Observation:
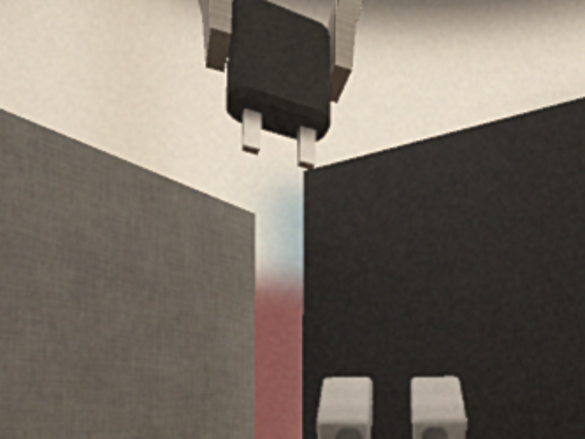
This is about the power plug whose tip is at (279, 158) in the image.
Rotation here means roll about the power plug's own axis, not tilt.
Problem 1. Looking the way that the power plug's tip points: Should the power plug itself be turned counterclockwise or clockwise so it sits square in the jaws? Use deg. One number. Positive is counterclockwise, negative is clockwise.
-4
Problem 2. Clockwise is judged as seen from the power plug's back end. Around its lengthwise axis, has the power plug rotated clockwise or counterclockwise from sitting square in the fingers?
Counterclockwise
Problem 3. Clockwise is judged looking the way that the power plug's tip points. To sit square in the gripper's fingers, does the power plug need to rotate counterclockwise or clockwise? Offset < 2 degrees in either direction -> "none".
Clockwise
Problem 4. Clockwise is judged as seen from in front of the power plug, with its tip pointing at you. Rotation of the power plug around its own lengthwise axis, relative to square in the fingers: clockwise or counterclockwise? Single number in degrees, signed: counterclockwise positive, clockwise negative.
-4
